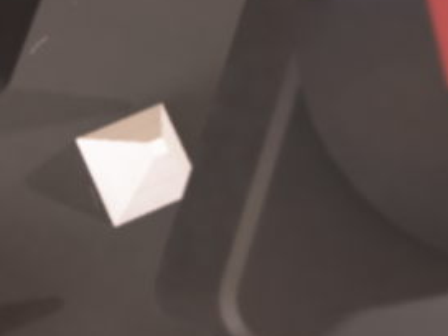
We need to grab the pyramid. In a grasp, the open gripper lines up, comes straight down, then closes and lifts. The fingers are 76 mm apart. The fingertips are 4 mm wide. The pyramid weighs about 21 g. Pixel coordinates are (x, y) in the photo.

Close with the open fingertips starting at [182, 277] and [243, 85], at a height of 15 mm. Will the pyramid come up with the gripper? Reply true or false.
false
